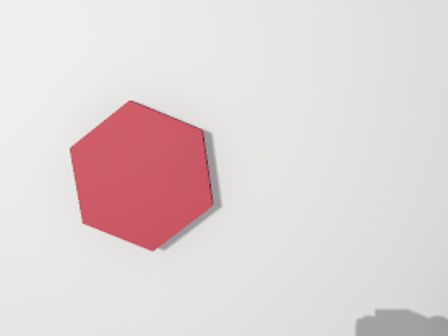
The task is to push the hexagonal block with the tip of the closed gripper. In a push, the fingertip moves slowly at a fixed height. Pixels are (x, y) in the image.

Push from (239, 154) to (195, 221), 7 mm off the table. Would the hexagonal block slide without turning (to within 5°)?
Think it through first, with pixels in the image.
In the image, it goes mostly down.
The center of mass is at (143, 176).
The push's line passes right of the center of mass.
Pushing down, right of the center of mass, turns it clockwise.
Answer: No.
